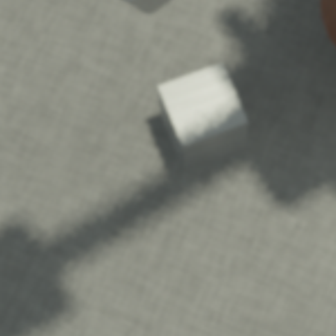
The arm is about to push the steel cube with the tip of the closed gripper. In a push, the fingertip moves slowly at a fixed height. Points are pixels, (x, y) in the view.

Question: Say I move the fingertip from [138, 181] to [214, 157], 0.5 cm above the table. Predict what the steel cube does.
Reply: It slides, and turns counterclockwise by about 40° (seen from above).

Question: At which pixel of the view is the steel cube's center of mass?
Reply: [203, 117]

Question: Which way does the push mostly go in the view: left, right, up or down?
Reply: right
